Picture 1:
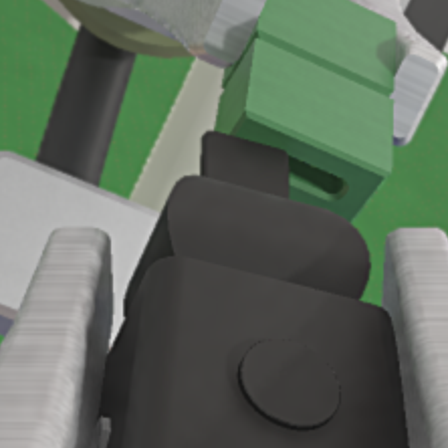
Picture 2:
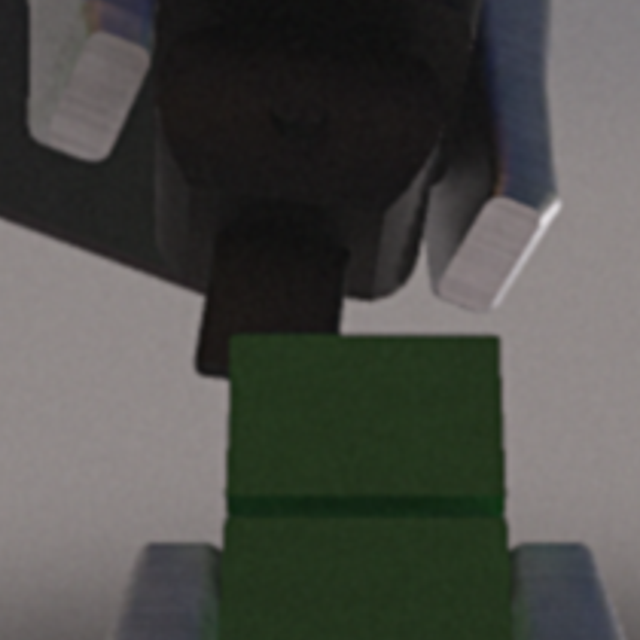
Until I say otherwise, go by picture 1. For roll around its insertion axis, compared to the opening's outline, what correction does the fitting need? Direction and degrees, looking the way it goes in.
Clockwise 5°

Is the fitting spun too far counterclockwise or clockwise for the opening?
Counterclockwise

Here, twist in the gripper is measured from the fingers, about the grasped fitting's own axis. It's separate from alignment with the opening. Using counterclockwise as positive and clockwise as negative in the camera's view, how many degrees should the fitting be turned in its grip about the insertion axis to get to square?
+20°

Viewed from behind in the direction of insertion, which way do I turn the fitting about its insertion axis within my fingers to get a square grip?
Anticlockwise

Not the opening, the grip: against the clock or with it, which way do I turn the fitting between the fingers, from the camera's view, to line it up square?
against

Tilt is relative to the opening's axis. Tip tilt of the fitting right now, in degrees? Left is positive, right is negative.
+5°

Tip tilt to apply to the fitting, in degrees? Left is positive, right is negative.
-5°

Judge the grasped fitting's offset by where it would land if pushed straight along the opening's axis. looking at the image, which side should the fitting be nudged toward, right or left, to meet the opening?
right

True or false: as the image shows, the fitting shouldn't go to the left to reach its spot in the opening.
True

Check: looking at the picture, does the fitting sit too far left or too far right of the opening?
Too far left

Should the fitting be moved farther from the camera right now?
Yes

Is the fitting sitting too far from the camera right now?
No

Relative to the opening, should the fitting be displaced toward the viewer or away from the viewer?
Away from the viewer
